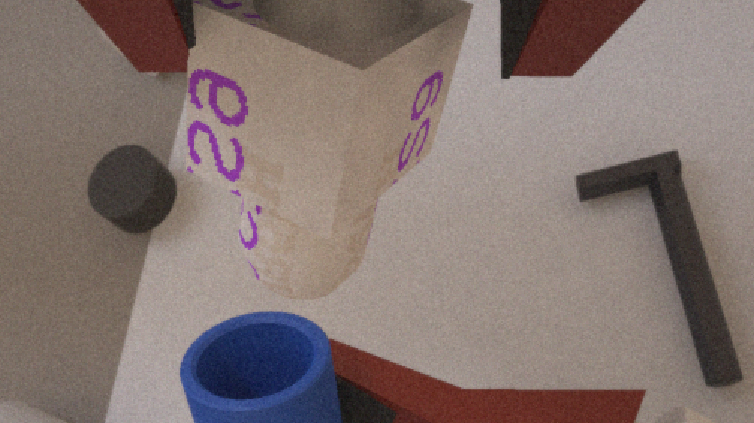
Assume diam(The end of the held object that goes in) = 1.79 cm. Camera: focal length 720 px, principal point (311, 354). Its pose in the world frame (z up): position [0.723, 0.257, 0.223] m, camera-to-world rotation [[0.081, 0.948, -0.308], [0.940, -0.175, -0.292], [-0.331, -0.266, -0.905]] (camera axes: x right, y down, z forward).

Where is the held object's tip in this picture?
(297, 271)
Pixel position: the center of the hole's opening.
(254, 355)
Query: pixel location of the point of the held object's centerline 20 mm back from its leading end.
(317, 148)
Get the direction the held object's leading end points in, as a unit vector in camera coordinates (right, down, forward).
[-0.14, 0.70, 0.70]
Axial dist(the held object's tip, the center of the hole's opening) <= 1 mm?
no
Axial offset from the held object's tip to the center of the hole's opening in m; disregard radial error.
0.0126 m
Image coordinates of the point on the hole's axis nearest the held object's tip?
(238, 288)
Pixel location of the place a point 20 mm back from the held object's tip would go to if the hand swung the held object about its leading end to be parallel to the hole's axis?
(274, 141)
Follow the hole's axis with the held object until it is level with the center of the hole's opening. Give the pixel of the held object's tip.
(309, 338)
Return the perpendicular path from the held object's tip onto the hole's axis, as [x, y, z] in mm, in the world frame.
[2.3, -8.0, 3.4]
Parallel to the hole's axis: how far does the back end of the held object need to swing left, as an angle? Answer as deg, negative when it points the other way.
15
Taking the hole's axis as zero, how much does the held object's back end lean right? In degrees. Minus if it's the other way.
15
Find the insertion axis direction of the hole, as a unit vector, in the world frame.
[0.54, -0.19, -0.82]
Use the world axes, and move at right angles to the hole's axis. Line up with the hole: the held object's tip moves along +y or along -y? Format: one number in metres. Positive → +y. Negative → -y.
-0.0080
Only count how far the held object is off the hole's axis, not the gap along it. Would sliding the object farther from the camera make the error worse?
Yes
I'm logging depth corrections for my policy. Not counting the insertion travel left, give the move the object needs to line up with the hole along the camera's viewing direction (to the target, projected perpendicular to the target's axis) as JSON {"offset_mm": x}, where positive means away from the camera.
{"offset_mm": -1.4}
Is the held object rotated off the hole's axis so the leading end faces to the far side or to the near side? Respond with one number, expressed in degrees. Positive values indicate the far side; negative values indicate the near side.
8
